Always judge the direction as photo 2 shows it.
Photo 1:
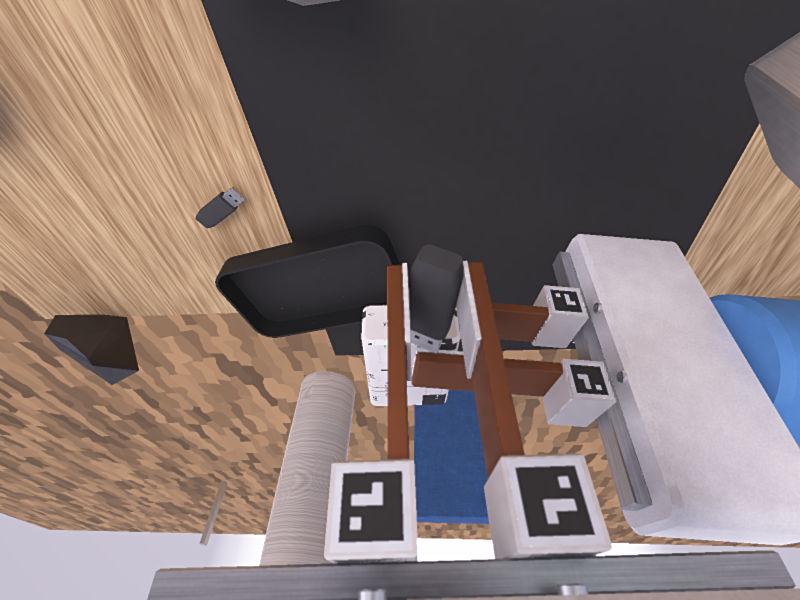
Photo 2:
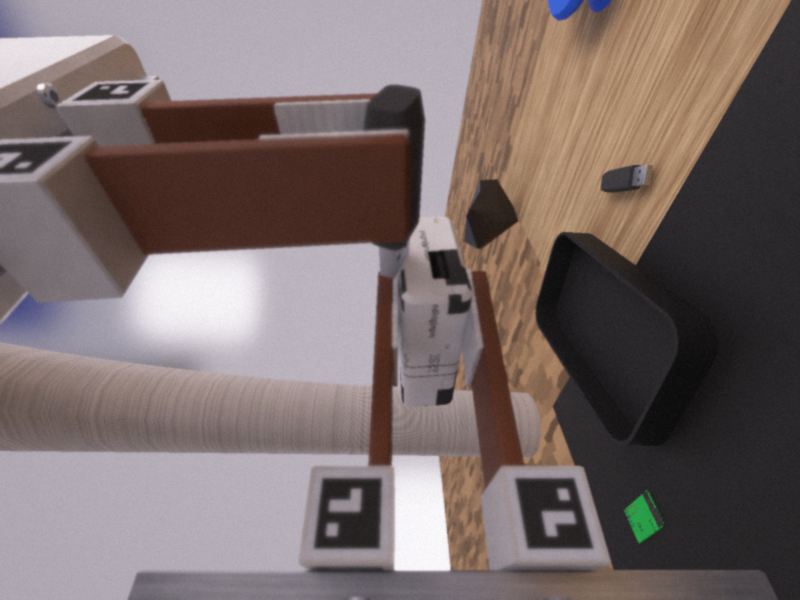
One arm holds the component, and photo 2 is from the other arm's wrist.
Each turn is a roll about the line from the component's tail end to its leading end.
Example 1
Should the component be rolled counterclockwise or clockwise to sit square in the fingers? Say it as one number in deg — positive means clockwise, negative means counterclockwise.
-26.2
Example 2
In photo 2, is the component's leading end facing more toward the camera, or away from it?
away
